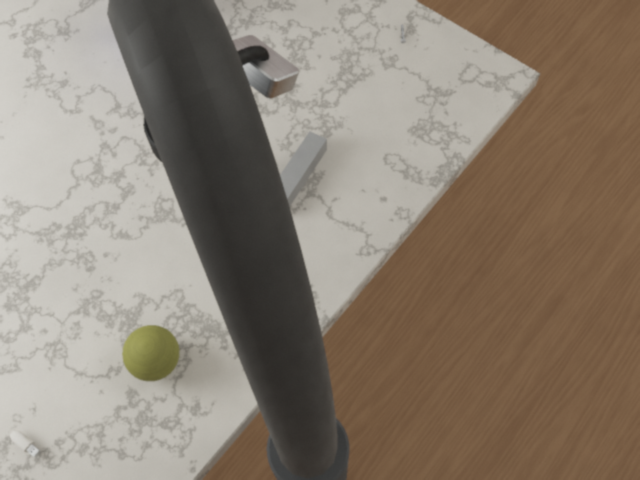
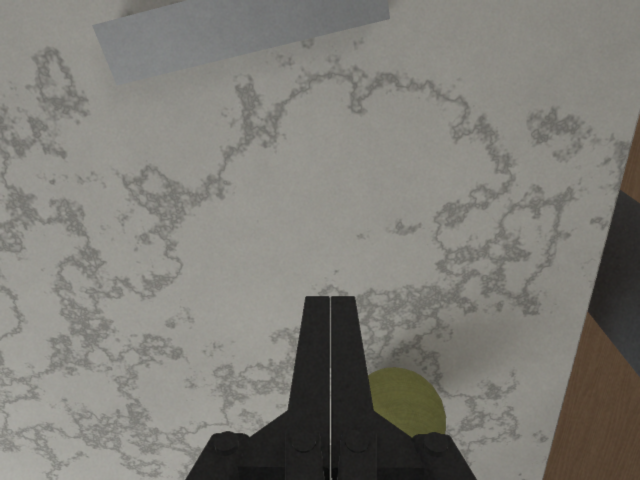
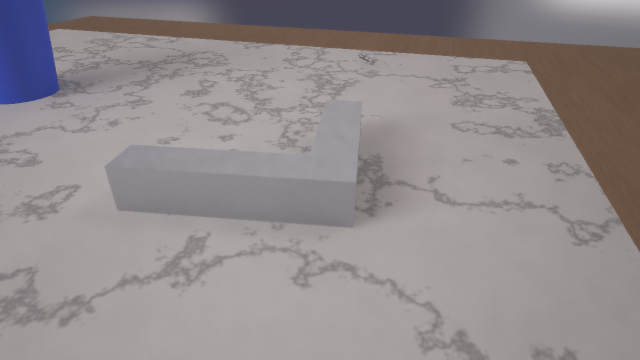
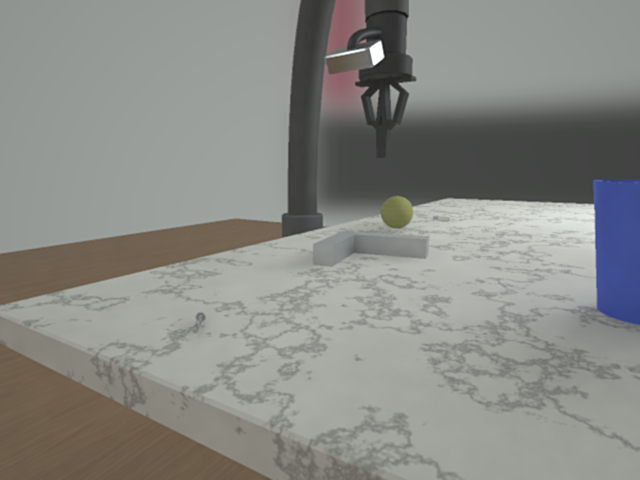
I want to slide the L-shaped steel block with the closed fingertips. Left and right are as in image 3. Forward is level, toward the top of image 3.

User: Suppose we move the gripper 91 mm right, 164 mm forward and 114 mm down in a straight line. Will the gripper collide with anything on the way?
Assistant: No.
